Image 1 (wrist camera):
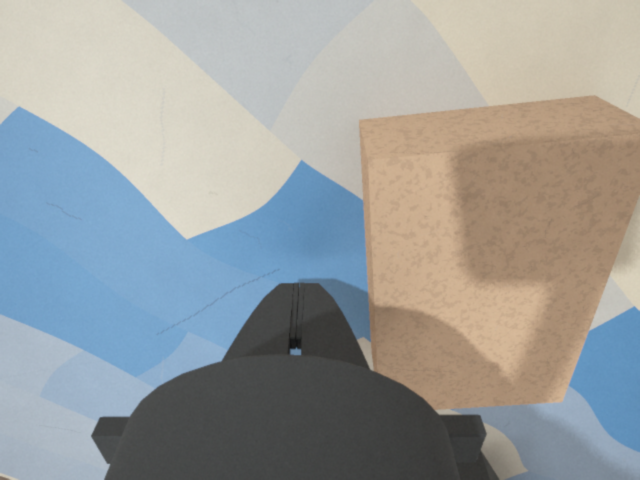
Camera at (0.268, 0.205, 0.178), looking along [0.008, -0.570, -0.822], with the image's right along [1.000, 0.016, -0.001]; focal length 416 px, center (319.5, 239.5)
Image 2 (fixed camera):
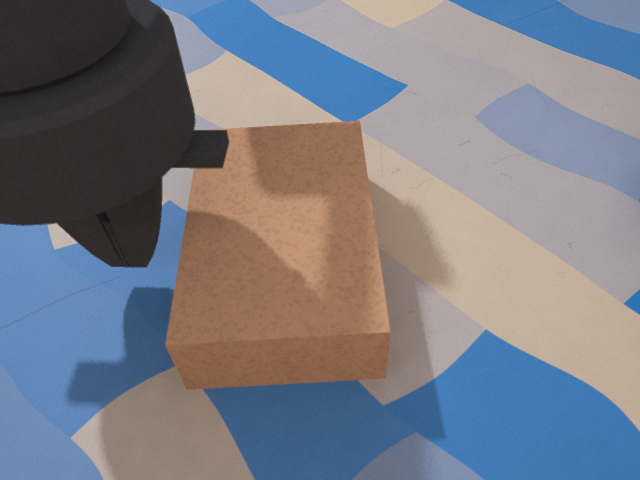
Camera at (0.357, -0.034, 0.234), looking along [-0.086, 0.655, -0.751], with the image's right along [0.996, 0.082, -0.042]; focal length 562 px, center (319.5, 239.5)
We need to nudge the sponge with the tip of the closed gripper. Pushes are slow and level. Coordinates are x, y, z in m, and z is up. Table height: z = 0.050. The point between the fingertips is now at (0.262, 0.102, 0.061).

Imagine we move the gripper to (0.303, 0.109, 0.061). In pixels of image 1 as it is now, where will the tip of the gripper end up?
(412, 273)

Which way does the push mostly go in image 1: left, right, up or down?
right

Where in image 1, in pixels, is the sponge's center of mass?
(471, 276)

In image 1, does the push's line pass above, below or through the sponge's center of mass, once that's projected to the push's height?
Through it

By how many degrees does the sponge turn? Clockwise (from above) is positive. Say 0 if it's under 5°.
0
